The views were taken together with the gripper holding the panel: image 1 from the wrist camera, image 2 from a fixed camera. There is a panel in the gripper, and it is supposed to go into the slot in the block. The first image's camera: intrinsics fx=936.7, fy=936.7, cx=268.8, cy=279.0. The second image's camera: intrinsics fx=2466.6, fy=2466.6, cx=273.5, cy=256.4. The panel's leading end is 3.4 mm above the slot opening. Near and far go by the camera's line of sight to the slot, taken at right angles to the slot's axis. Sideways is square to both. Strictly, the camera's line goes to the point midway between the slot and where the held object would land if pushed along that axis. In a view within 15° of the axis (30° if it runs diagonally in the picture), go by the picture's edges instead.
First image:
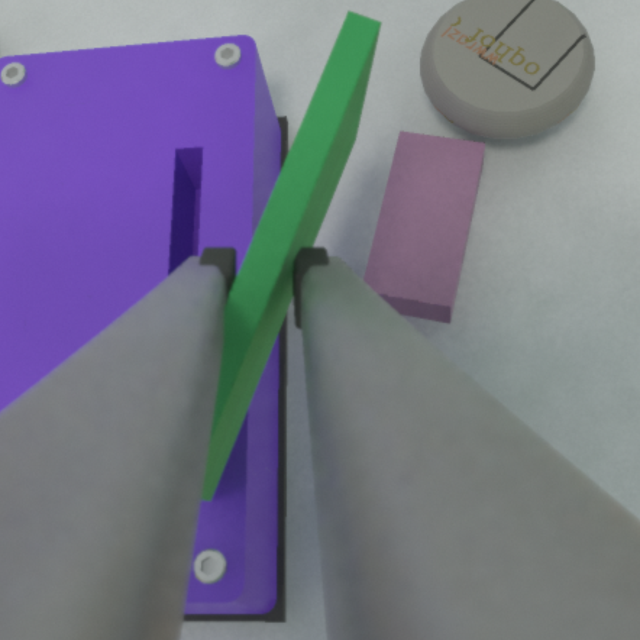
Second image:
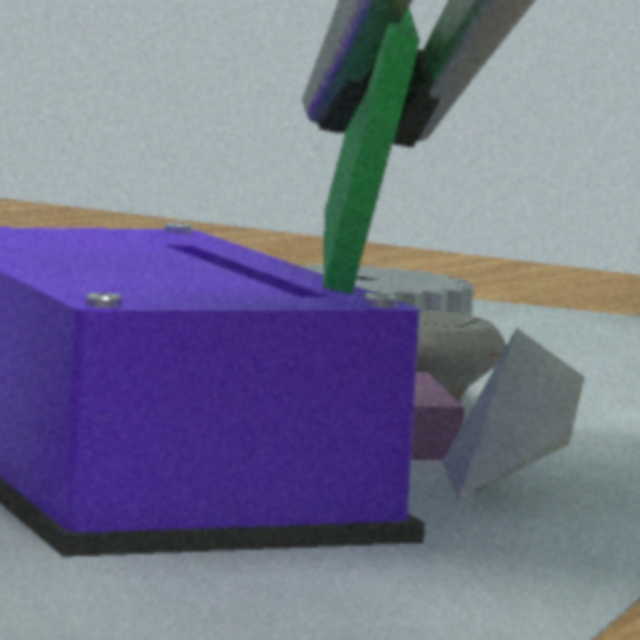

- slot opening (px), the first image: [180, 315]
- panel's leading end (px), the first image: [273, 307]
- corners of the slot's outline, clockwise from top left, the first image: [175, 148], [203, 146], [186, 510], [154, 511]
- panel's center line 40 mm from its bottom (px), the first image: [273, 243]
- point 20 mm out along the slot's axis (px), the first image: [149, 272]
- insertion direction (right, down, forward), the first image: [0.16, 0.38, 0.91]
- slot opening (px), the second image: [240, 269]
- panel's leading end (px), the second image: [336, 250]
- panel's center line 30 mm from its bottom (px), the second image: [380, 85]
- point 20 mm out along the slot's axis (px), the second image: [246, 153]
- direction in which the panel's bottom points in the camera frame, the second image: [-0.25, 0.95, 0.19]
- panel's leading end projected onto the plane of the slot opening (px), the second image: [335, 269]
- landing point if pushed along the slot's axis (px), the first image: [276, 314]
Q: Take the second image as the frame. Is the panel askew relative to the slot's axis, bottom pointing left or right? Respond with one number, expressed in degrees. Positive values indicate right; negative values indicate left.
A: -11
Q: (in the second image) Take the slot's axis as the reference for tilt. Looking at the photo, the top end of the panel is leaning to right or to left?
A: right
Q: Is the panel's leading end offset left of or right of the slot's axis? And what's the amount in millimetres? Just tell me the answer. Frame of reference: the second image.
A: right, 16.4 mm
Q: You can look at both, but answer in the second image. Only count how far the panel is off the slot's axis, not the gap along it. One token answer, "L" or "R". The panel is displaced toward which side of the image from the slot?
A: R
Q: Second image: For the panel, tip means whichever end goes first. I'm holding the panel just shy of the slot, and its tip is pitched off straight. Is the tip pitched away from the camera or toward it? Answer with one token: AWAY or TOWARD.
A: AWAY
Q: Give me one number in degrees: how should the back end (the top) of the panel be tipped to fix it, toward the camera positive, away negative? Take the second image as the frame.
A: -5°
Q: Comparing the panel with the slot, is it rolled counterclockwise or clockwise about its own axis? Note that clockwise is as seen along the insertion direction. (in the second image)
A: clockwise
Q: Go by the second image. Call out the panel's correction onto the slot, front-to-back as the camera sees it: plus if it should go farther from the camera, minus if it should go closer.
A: -5.9 mm
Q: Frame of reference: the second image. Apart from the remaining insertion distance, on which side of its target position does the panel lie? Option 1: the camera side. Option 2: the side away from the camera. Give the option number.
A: 2
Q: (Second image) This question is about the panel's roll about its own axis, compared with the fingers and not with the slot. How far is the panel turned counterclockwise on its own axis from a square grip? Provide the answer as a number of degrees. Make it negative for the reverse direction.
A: -22
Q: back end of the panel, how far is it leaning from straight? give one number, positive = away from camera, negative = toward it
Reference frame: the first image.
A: -12°
